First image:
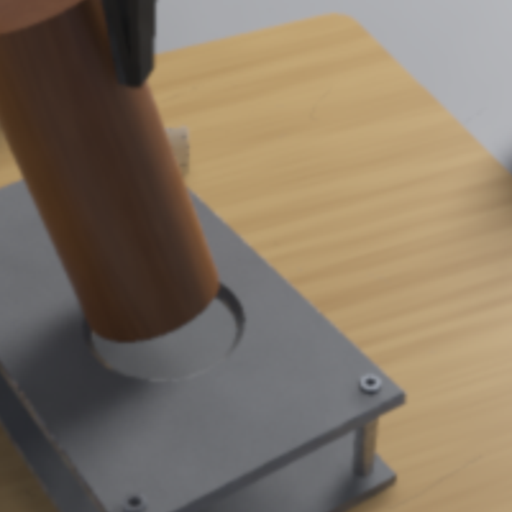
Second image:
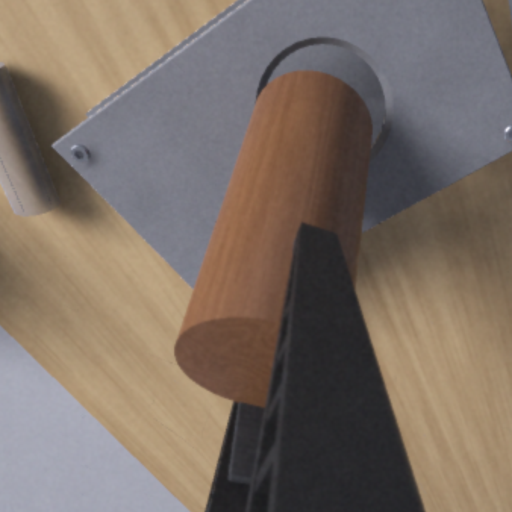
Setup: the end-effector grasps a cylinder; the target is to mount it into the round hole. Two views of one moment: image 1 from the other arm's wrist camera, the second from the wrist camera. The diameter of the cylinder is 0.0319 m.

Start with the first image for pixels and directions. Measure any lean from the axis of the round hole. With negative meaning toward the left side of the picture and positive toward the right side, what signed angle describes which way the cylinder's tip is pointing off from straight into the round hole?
+15°

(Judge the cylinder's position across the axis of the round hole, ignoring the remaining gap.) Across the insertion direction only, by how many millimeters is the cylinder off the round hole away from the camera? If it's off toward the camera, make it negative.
+3 mm

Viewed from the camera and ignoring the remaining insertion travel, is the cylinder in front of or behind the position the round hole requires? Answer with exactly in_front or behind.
behind

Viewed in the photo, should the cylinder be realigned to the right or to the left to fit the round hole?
Right

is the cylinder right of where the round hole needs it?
no

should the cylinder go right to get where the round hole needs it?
yes

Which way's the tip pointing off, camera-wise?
Toward the camera.
